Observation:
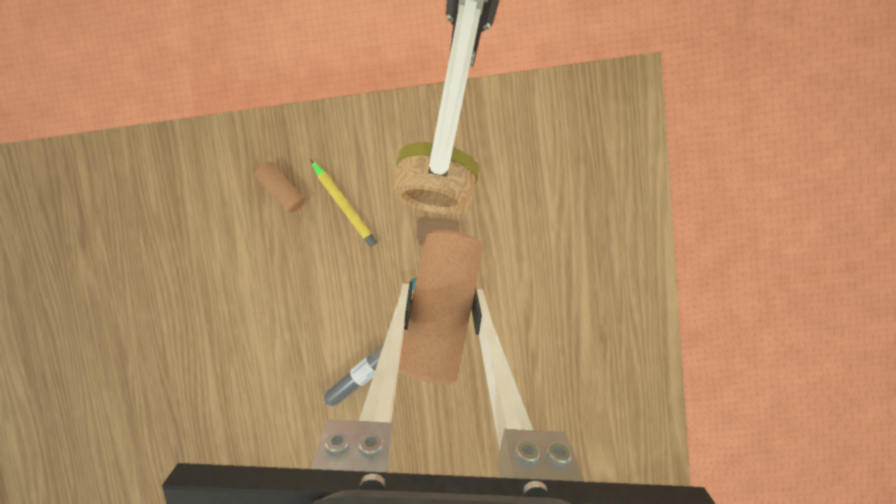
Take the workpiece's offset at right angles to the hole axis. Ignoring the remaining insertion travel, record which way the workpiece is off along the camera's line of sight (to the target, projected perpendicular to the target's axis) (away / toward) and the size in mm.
Toward, 30 mm
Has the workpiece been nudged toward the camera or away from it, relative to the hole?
Toward it
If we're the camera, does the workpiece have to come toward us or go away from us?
away from us
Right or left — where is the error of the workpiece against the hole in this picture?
Right
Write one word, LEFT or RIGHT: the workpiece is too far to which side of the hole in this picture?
RIGHT
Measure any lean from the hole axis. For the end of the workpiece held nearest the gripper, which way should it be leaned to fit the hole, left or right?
right
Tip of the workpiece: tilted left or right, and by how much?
Right by 2°
